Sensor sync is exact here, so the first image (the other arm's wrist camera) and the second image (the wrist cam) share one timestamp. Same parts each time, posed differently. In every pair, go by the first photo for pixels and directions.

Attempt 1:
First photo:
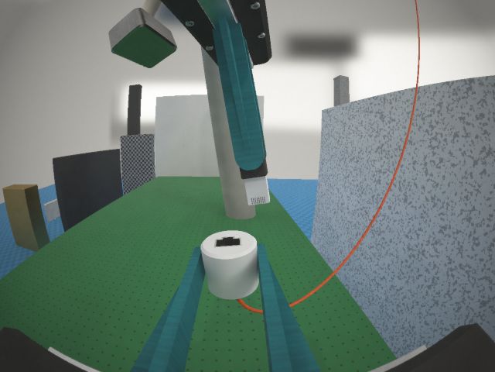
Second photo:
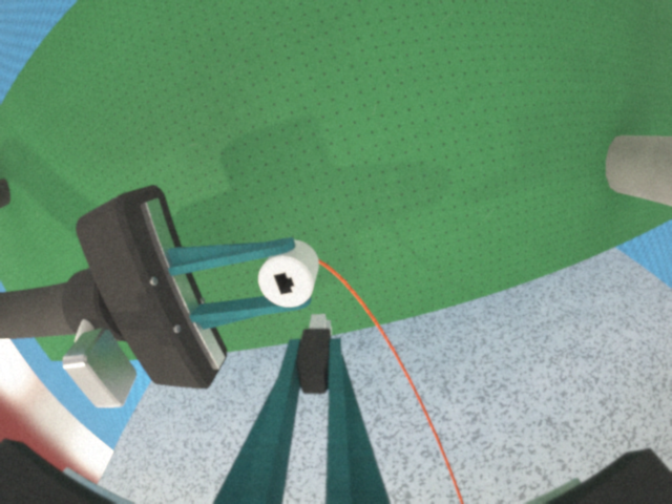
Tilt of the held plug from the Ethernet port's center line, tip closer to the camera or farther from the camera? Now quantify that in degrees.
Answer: closer, 5°

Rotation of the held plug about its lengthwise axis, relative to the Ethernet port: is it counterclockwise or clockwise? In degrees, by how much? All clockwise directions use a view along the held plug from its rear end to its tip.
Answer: clockwise, 12°

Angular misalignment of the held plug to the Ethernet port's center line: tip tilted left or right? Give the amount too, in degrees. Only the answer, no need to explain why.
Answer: right, 6°
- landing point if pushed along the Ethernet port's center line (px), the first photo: (260, 226)
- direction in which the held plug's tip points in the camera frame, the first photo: [0.17, 0.97, 0.15]

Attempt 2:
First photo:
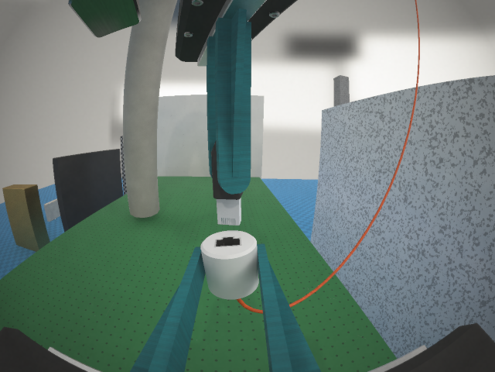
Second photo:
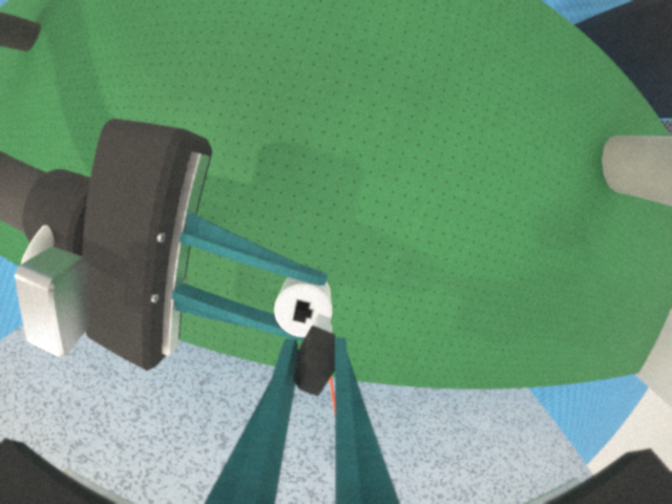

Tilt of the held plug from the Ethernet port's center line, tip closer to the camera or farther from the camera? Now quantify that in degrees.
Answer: farther, 2°

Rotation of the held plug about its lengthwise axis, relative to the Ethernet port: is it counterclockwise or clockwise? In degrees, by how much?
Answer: clockwise, 11°

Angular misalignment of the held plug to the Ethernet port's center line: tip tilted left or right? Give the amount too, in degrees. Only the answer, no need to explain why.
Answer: left, 3°
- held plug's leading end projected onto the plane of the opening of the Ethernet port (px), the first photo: (230, 233)
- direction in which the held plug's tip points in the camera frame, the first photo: [0.01, 0.97, 0.26]

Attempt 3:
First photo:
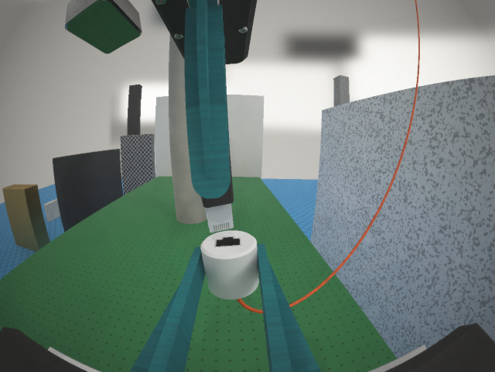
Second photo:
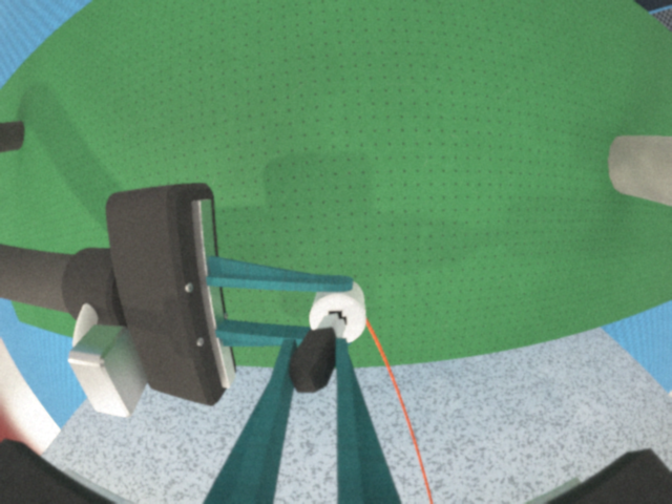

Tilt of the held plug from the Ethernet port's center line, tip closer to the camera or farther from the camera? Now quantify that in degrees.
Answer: farther, 11°

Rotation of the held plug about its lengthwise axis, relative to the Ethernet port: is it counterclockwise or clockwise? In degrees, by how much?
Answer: counterclockwise, 14°

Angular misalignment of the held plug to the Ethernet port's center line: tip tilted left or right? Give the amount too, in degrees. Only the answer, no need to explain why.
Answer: right, 1°
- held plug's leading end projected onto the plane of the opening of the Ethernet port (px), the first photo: (222, 242)
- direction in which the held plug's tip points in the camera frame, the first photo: [0.05, 0.91, 0.41]

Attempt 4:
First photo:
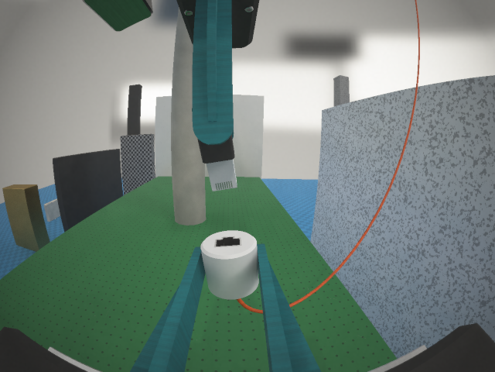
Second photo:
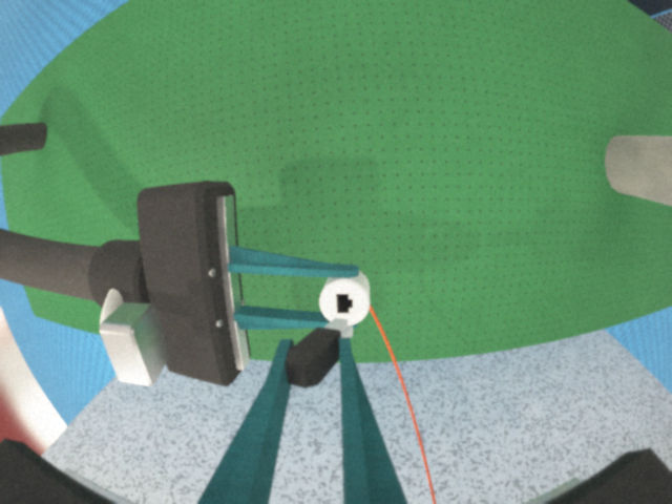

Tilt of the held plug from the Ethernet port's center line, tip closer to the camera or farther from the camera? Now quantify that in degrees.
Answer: farther, 16°

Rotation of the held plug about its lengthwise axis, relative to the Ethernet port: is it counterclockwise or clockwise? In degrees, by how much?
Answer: 0°

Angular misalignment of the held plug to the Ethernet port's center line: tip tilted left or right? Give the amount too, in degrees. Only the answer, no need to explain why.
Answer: right, 6°
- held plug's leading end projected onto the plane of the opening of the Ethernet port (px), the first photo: (230, 240)
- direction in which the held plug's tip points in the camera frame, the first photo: [0.12, 0.86, 0.50]

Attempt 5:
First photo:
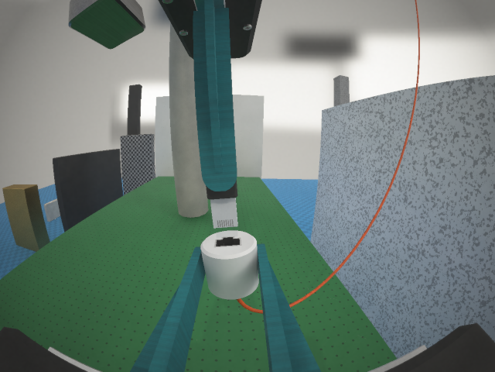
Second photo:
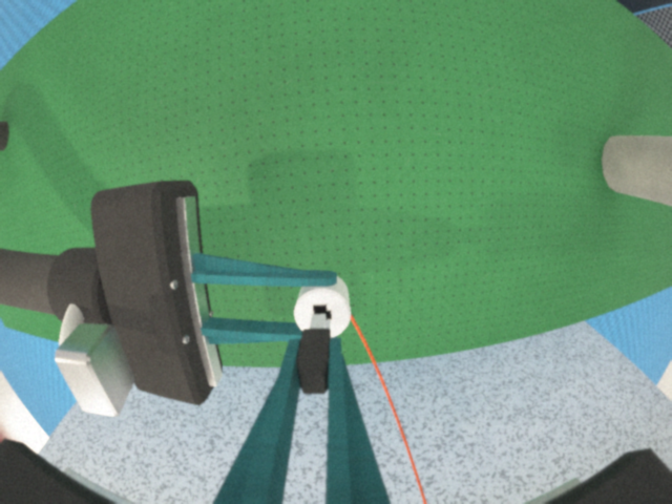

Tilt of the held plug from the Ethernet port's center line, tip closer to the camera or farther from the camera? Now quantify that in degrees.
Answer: 0°

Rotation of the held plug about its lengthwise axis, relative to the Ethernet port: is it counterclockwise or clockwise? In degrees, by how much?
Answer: 0°

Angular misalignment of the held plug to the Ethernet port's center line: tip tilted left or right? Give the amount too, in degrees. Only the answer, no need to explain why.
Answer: 0°
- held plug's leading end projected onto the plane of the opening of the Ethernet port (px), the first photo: (227, 242)
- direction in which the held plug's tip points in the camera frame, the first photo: [0.06, 0.97, 0.23]
